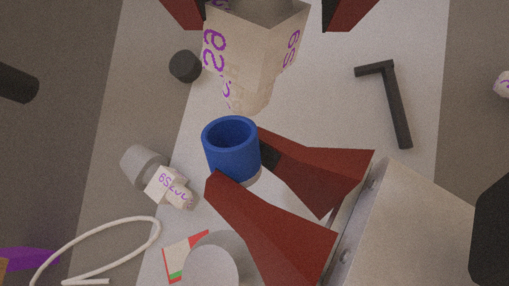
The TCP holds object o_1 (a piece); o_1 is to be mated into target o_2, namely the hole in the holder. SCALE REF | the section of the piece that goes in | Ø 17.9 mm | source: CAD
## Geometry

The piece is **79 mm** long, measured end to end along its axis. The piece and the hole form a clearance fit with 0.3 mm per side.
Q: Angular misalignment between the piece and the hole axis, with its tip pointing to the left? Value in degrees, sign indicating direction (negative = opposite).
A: 13.7
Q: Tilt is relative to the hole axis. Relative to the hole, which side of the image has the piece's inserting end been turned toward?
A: Left
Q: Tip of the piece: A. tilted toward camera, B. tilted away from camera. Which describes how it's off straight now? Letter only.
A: B
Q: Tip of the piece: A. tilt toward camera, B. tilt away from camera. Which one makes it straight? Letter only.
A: A
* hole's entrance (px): (228, 131)
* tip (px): (244, 105)
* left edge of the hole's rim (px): (206, 135)
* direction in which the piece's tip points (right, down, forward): [-0.14, 0.70, 0.70]
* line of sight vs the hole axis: 51.9°
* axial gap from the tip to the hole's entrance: 11.9 mm
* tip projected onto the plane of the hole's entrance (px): (248, 129)
